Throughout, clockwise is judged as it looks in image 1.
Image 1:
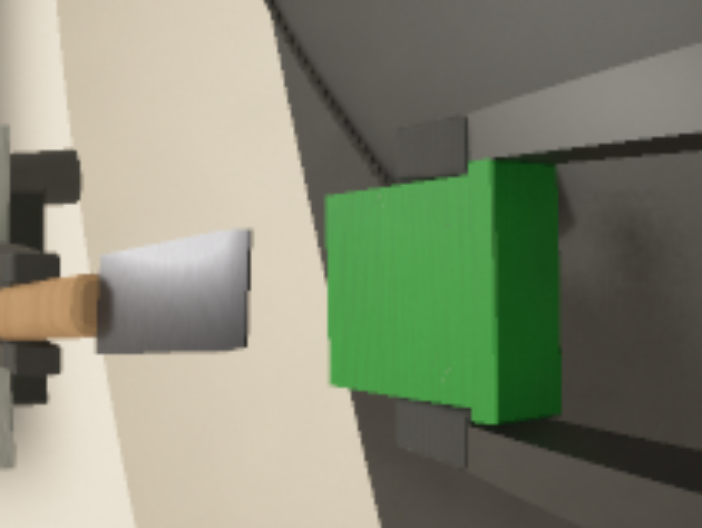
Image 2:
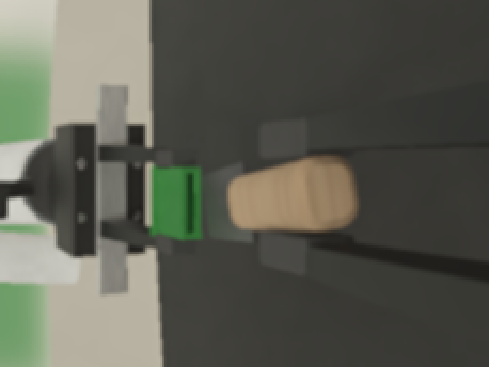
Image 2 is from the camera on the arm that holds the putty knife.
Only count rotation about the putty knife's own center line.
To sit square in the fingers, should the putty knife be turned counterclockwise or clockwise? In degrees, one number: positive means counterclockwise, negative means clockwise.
7
